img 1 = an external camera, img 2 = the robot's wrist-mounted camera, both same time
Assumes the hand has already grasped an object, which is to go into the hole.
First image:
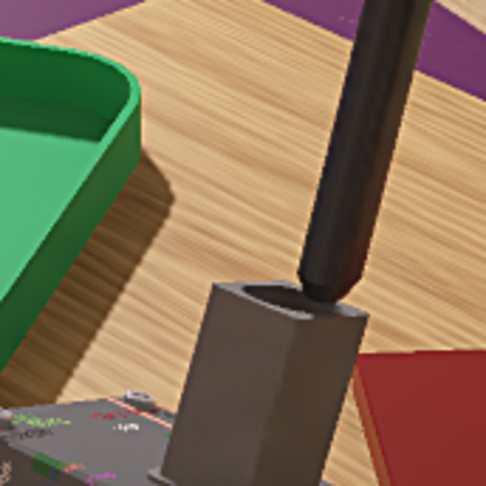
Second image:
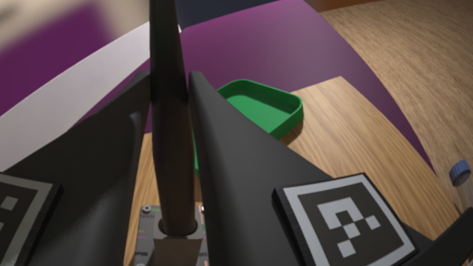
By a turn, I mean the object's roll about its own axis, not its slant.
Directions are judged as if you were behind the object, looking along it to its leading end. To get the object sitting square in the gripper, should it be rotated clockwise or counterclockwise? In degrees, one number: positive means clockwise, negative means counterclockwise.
9

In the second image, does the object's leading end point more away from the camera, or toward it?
Away
